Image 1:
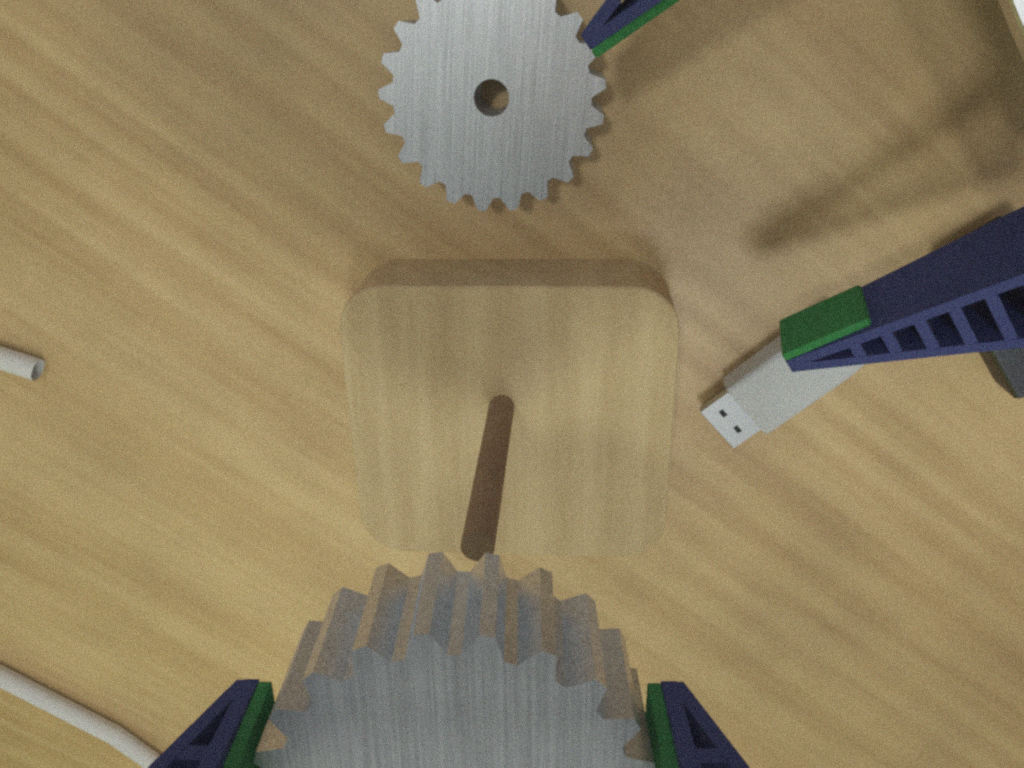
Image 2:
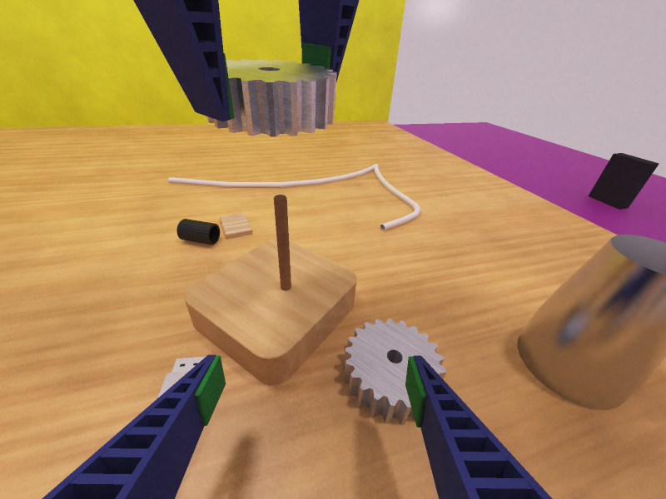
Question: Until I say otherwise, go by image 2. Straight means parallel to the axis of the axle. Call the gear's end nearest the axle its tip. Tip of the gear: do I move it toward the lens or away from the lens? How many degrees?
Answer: Toward the lens, 4.3°
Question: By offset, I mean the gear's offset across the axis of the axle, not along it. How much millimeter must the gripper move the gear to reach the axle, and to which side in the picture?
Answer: 0.9 mm to the right
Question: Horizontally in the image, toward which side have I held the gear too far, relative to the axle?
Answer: The left.
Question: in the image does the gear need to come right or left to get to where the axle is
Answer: right
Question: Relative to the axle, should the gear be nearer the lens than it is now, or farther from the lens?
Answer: Farther
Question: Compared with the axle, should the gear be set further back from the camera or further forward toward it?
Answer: Further back
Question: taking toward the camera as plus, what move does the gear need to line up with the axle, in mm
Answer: -1.7 mm
